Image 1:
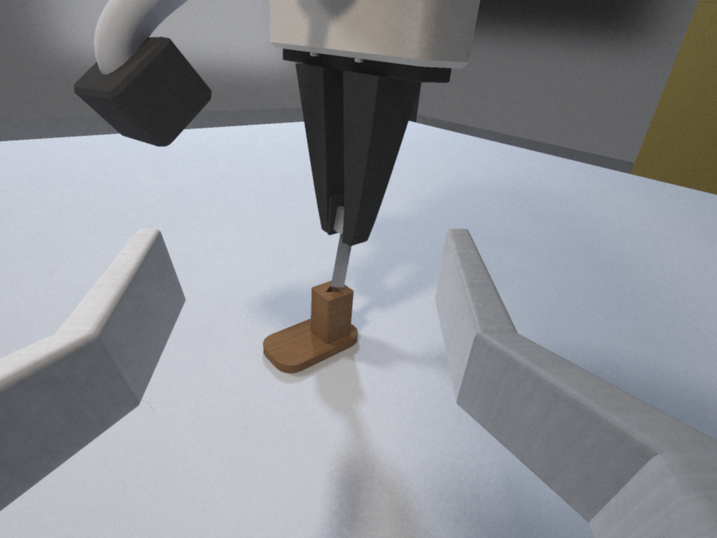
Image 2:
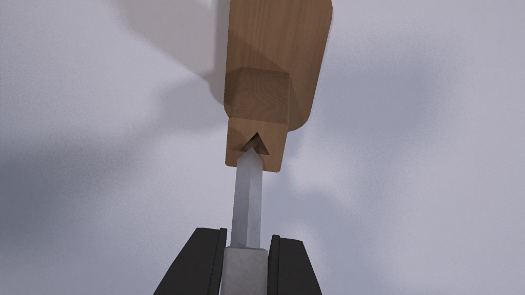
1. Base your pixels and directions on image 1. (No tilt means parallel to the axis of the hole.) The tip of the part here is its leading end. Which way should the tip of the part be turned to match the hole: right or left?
Right
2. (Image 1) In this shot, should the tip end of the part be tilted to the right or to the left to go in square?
It should be tilted to the right.
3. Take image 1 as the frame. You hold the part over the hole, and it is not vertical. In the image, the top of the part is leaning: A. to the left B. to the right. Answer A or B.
B
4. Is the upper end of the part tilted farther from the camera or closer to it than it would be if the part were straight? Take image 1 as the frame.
farther
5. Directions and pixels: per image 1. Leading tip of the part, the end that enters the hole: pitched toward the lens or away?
Toward the lens
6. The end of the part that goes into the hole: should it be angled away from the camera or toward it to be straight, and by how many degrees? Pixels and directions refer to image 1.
Away from the camera, 10°
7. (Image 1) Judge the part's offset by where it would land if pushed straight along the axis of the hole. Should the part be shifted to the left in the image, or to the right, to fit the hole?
It should be shifted to the left.
